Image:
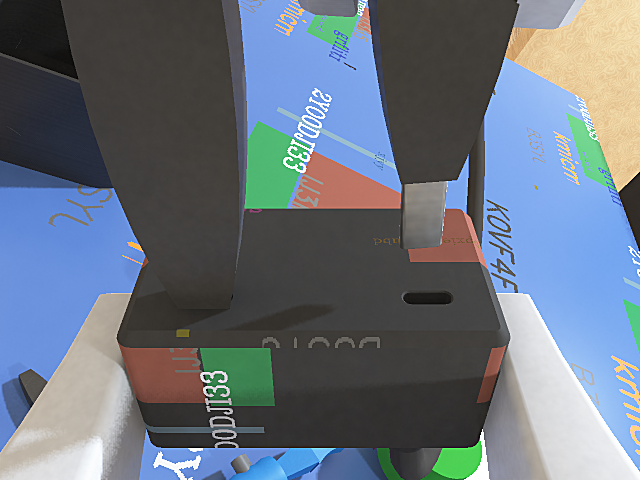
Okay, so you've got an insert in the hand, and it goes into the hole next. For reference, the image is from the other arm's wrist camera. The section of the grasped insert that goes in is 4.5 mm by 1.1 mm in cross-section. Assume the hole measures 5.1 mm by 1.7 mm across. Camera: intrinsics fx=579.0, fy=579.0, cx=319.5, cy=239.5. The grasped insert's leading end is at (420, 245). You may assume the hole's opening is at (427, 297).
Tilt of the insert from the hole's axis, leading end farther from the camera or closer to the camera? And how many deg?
1 deg farther

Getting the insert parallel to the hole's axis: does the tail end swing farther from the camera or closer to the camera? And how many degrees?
1 deg farther

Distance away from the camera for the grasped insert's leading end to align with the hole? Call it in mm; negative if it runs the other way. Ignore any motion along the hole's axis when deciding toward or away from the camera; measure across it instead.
-3

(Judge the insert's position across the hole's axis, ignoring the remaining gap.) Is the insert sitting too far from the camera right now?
Yes

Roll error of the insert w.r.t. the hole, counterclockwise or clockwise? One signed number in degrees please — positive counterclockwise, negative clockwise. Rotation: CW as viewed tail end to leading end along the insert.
3

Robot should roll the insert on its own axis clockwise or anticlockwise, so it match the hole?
clockwise

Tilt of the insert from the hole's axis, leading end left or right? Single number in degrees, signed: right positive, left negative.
3

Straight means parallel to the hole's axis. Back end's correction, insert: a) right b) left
a
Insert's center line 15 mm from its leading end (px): (429, 116)
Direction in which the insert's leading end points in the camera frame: [0.05, 0.78, 0.63]
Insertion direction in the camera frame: [0.00, 0.78, 0.63]
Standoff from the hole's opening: 4 mm
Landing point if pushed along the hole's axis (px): (416, 273)
